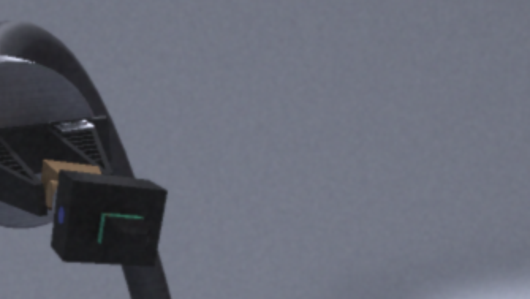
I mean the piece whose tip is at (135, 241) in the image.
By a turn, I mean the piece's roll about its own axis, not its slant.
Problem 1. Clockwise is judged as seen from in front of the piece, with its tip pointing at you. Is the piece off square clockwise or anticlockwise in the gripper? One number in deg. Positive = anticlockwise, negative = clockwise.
-15
